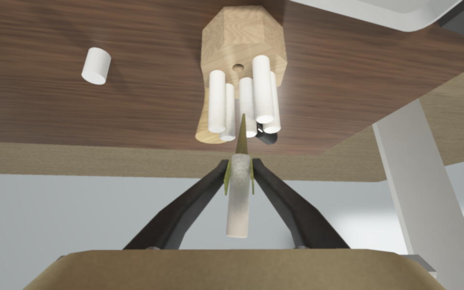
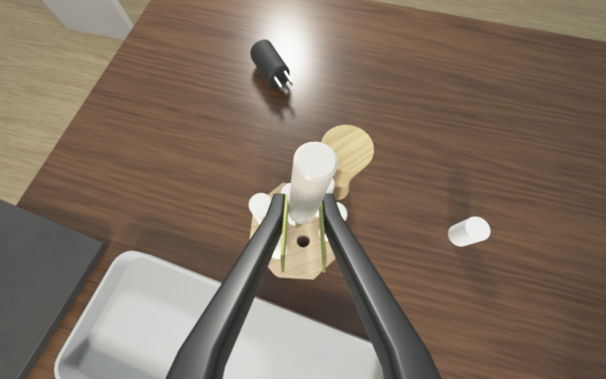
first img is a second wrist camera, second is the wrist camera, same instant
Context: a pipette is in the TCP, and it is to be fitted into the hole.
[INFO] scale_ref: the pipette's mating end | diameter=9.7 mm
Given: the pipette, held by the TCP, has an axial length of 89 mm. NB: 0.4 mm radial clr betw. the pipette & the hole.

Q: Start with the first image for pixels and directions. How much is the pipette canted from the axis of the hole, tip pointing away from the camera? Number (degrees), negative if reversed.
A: -1
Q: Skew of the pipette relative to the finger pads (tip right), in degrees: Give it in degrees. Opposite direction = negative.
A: 5
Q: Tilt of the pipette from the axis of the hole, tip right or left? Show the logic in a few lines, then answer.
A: Tip at (243, 113)
50 mm back along its center line: (240, 176)
If it were straight, that would be at (246, 176)
The difference has a component of 6.1 px left
At about 1.42 px/mm, that's 6.1 / 1.42 = 4.3 mm
Its rear end leans asin(4.3 / 50) = 5° that way, so its tip points right
Final answer: Right
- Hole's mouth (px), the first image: (238, 68)
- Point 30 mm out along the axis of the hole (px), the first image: (238, 97)
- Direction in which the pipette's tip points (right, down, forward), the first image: [0.07, -0.94, 0.33]
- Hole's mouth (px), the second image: (303, 240)
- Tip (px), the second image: (297, 227)
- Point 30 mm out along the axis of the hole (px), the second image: (303, 232)
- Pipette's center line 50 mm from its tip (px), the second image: (304, 200)
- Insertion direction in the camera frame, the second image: [0.00, 0.35, 0.94]
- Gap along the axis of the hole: 45.1 mm
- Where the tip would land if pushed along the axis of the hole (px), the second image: (298, 240)
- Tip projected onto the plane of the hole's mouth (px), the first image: (242, 67)
